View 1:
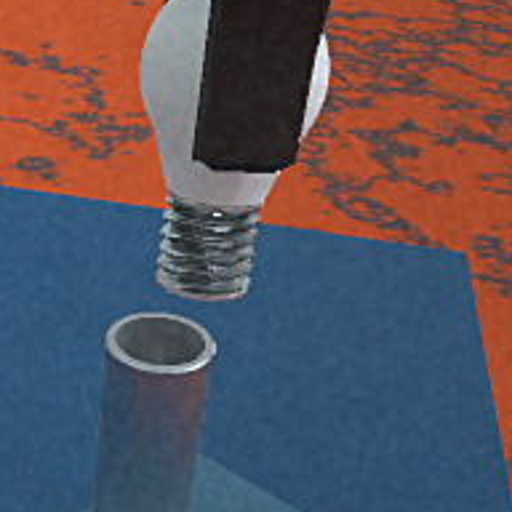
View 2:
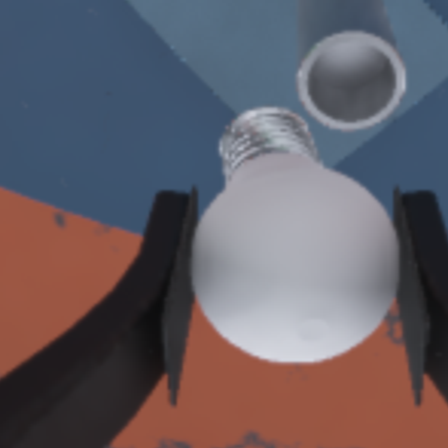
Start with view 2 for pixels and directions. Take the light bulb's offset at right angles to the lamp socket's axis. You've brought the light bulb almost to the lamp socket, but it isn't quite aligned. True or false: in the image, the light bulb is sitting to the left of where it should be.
True
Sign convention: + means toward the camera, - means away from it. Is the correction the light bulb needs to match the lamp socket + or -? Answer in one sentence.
The correction is +.
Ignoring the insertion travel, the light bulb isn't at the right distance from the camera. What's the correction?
Bring it closer to the camera.
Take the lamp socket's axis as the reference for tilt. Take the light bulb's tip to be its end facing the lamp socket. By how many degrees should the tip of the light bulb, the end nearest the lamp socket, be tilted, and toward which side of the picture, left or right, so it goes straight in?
8.4° to the right
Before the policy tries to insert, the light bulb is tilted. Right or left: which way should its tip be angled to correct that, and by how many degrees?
Right, 8.4 degrees
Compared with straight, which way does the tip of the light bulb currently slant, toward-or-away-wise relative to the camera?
Toward the camera
